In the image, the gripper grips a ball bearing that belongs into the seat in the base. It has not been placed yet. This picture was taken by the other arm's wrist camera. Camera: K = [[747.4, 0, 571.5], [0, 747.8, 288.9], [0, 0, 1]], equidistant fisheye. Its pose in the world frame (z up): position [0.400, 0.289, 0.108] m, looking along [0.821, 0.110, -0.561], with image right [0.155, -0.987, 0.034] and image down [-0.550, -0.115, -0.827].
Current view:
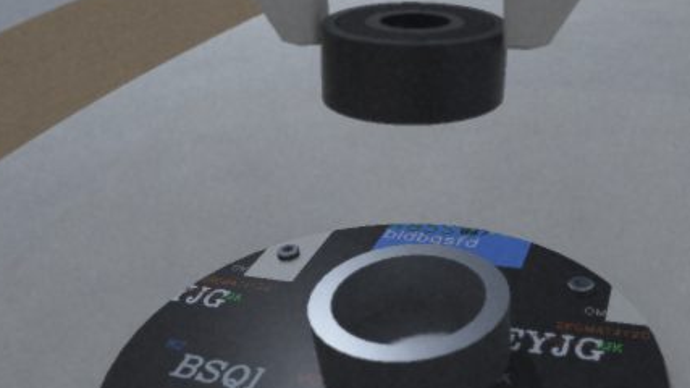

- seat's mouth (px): [408, 296]
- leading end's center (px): [412, 92]
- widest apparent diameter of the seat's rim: 156 px
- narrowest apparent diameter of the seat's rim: 89 px
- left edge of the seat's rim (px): [330, 304]
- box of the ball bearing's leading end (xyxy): [321, 66, 503, 125]
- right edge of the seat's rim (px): [485, 288]
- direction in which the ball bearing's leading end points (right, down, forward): [-0.11, 0.83, 0.54]
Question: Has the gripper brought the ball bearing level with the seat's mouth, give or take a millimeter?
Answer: no
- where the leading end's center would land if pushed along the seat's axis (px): [428, 301]
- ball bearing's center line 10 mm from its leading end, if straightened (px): [410, 40]
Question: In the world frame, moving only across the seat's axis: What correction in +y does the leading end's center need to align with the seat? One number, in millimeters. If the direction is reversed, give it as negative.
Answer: 4.9
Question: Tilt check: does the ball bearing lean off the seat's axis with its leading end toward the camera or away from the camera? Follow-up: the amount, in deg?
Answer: 0.0°
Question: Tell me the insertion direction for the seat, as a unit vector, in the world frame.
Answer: [0.00, 0.00, -1.00]
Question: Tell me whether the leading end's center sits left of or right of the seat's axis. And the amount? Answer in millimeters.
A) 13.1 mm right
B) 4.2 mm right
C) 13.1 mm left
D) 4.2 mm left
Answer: B
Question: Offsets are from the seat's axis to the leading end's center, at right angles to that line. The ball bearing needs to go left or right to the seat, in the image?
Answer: Left
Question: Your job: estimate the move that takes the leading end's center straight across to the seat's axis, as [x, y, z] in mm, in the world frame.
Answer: [0.9, 4.9, 0.0]
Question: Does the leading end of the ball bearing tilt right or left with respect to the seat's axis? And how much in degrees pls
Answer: 4.2° left
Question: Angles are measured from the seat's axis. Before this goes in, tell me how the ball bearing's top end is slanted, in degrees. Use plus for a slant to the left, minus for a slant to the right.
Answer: -4.2°
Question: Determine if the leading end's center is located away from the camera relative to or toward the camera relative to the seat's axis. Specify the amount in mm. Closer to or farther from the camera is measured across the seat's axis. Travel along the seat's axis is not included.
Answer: 2.7 mm toward
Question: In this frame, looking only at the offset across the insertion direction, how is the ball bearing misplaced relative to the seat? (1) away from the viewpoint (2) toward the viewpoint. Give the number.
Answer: 2
